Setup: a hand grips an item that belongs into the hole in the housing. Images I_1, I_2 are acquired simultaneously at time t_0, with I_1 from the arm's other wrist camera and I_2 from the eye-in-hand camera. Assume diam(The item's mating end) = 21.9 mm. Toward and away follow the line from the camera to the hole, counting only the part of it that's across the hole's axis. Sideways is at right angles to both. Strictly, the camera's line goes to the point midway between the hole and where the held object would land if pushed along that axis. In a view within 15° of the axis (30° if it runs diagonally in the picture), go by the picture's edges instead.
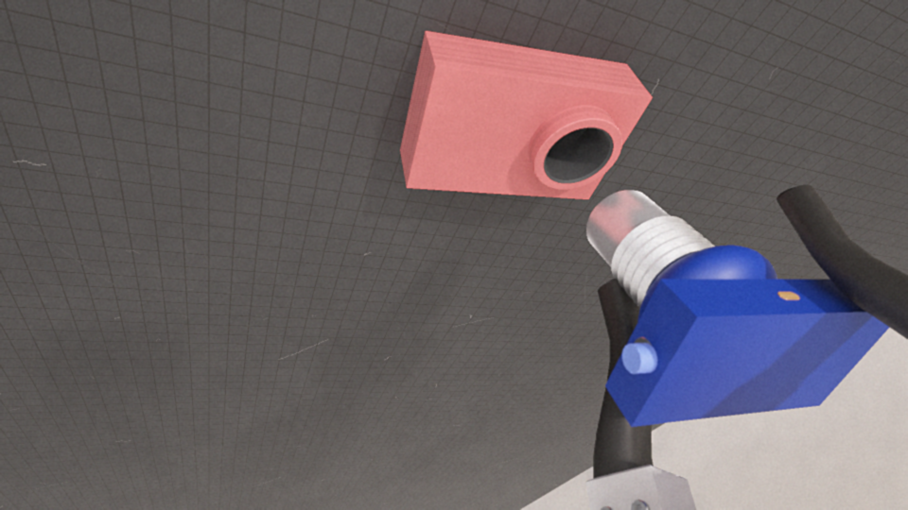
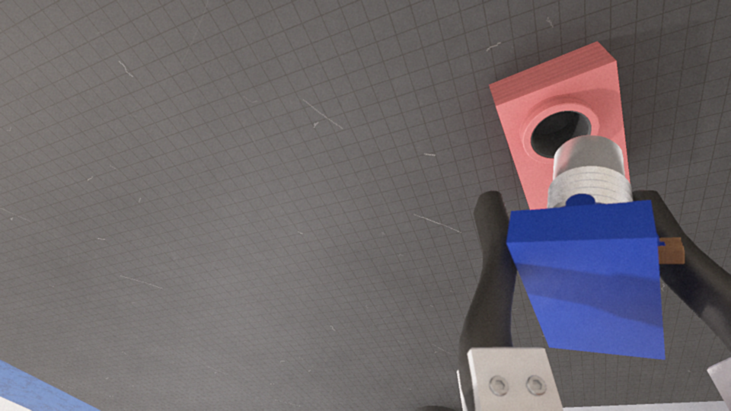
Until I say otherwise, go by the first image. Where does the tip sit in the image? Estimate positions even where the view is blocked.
x=617, y=219

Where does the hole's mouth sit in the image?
x=578, y=157

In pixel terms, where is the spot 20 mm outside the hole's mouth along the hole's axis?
x=600, y=198

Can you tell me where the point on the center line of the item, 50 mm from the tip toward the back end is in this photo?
x=728, y=329

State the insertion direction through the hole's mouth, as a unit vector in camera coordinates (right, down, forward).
[-0.18, -0.76, 0.62]

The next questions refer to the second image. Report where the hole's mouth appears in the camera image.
x=560, y=135

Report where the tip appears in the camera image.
x=587, y=157

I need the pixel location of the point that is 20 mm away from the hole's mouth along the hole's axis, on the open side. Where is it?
x=574, y=163

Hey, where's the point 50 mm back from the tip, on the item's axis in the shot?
x=589, y=268

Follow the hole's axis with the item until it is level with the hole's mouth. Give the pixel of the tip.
x=566, y=121

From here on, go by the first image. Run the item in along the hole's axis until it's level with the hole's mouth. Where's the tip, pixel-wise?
x=588, y=166

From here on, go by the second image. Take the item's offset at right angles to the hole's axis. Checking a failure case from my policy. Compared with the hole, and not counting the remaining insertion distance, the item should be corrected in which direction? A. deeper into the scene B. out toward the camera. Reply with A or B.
A

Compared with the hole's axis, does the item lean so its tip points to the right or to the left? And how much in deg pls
right, 15 degrees
